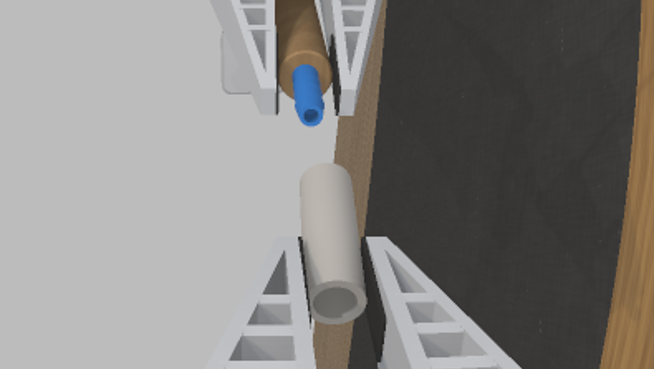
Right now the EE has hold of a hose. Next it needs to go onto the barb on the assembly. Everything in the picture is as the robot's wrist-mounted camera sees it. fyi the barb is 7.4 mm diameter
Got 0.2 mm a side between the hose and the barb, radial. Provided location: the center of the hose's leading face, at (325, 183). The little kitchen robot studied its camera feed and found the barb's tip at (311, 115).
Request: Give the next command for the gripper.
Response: Swing the hose's tail end 2.3 deg right and 7.0 deg closer to the camera, pivoting on its leading end. Move the hose 0.9 mm left and 3.0 mm closer to the camera. Then push it straight on.
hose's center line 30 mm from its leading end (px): (333, 283)
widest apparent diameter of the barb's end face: 24 px
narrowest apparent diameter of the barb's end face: 22 px
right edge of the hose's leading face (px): (351, 179)
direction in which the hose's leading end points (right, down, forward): [0.03, -0.54, 0.84]
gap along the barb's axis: 28.2 mm
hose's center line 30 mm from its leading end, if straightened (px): (338, 266)
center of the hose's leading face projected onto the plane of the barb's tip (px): (316, 126)
